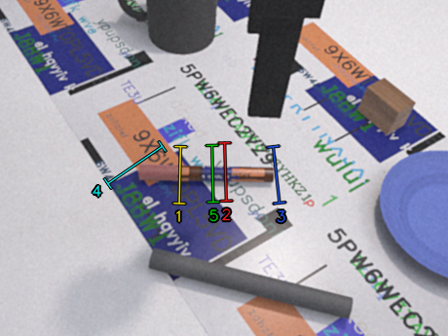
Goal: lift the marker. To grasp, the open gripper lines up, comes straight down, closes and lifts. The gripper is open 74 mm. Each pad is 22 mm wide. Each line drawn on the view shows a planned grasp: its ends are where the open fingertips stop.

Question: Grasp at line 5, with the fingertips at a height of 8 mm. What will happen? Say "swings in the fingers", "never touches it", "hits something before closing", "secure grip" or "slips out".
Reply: secure grip
